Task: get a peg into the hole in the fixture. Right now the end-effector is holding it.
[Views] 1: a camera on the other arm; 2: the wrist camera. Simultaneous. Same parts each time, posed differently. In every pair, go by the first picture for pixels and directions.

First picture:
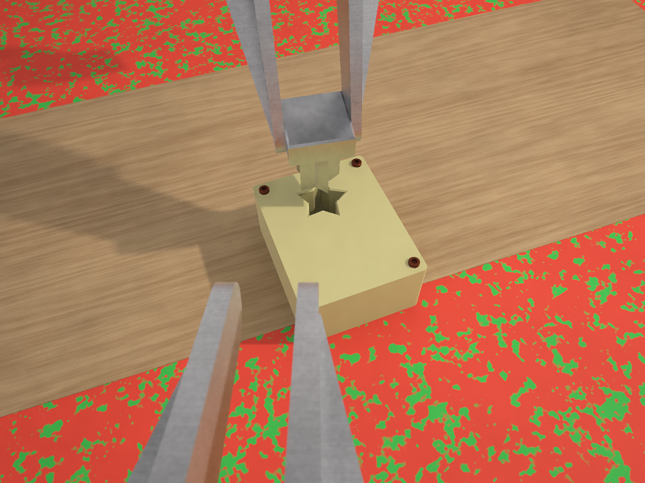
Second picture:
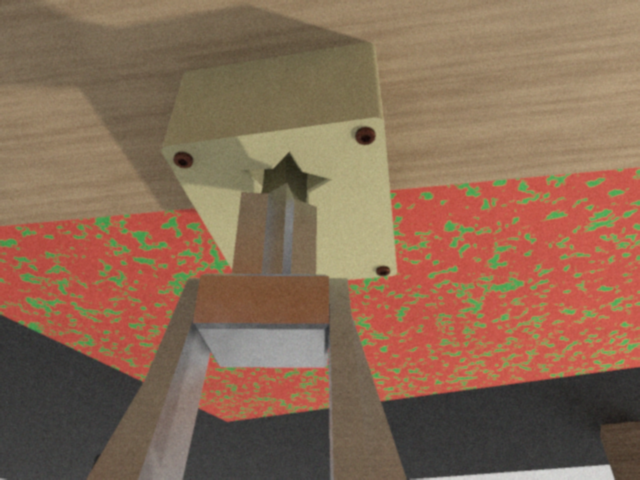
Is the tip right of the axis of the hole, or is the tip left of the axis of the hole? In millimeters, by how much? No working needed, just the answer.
2 mm left
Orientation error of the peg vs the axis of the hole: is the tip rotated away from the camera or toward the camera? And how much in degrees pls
5 degrees away
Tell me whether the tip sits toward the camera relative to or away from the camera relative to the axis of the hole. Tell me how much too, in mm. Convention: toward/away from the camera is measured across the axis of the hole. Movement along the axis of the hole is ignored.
4 mm away
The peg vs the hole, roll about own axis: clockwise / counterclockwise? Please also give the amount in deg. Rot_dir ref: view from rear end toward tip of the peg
10 degrees clockwise
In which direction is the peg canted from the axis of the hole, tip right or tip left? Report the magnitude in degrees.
1 degree left
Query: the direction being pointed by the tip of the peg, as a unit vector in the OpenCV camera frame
[0.00, 0.51, 0.86]

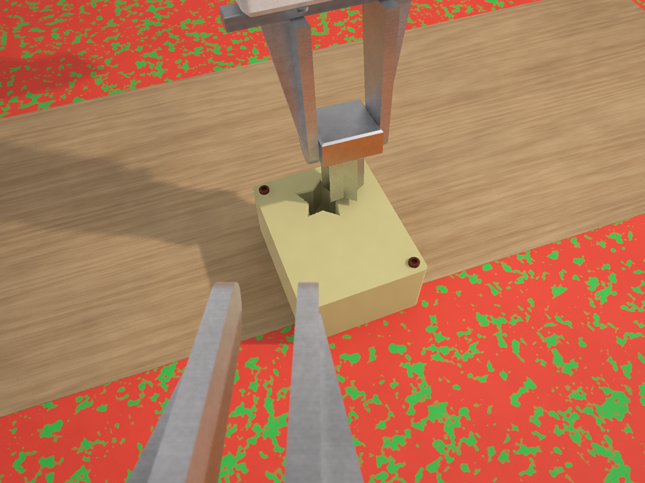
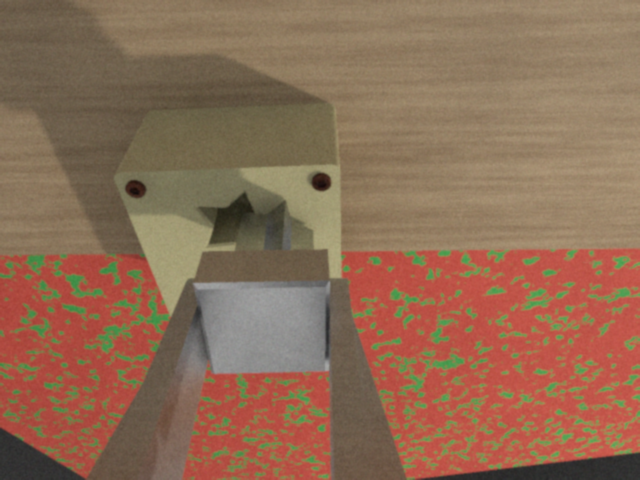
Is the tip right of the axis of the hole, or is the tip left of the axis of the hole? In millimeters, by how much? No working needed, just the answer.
11 mm right
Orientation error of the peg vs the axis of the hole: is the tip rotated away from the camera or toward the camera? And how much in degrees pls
8 degrees toward
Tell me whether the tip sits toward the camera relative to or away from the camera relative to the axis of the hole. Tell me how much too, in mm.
4 mm away
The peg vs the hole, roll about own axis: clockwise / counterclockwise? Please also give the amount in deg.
2 degrees clockwise
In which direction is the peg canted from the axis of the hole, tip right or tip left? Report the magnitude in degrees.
2 degrees right
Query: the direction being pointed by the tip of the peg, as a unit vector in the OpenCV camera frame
[0.04, 0.68, 0.73]

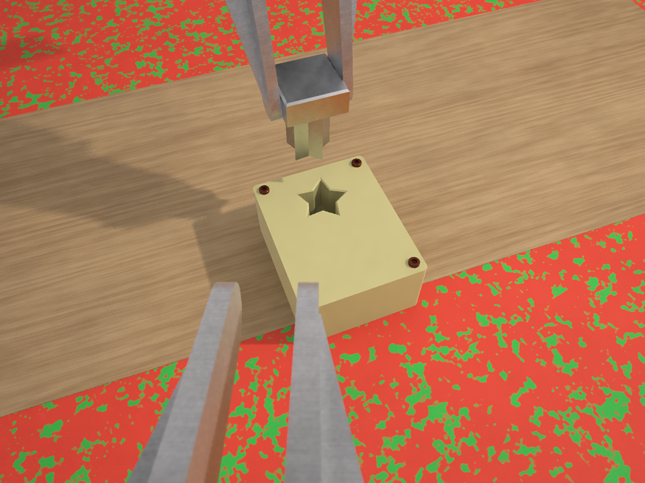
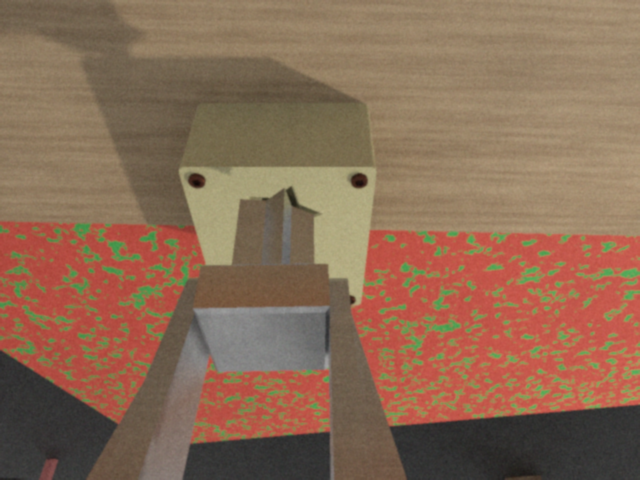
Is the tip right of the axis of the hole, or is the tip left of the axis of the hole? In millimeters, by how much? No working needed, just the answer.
6 mm left
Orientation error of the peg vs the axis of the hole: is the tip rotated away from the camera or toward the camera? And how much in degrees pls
0 degrees
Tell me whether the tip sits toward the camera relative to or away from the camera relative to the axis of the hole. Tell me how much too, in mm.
19 mm away
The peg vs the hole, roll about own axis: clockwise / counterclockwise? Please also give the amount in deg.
0 degrees
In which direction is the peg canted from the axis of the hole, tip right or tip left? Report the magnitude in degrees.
1 degree left
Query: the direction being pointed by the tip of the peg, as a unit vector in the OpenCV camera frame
[-0.01, 0.58, 0.82]
